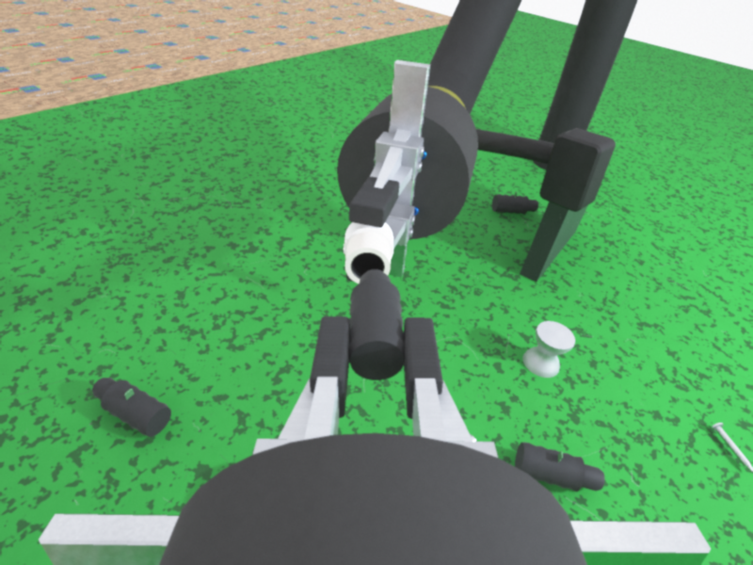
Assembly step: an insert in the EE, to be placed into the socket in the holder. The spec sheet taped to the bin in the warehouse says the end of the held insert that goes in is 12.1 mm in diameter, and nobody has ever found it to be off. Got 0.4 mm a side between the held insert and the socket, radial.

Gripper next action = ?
Move the insert 3.0 mm left and 2.6 mm away from the camera. Then guide it straight in.
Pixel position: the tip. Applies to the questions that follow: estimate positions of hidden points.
[374, 280]
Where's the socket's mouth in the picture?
[367, 266]
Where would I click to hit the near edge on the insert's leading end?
[375, 269]
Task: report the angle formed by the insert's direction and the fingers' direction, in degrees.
5°
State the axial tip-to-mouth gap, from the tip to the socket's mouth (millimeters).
13.3 mm
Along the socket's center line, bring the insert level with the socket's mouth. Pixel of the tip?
[375, 261]
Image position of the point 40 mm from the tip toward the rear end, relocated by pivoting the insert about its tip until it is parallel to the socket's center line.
[373, 352]
